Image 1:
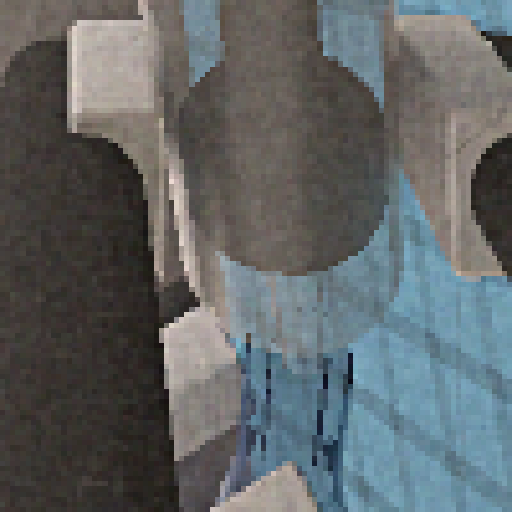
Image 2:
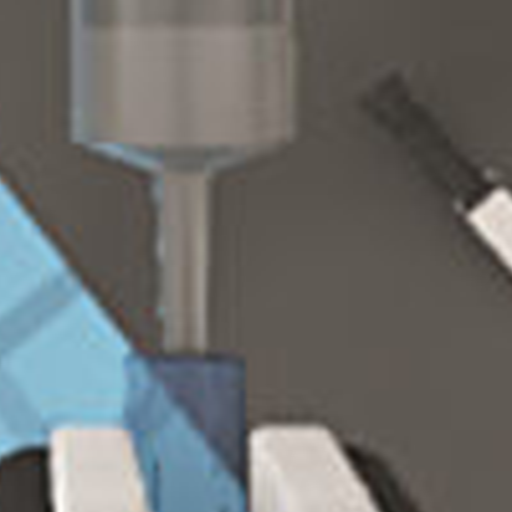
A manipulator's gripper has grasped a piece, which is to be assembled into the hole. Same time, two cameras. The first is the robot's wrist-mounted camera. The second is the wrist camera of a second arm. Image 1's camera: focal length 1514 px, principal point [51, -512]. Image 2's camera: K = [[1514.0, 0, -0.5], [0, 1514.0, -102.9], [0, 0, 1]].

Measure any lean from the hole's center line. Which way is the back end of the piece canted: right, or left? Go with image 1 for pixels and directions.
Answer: It's canted left.
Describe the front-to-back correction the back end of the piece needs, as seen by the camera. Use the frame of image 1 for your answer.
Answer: Leaning away from the camera
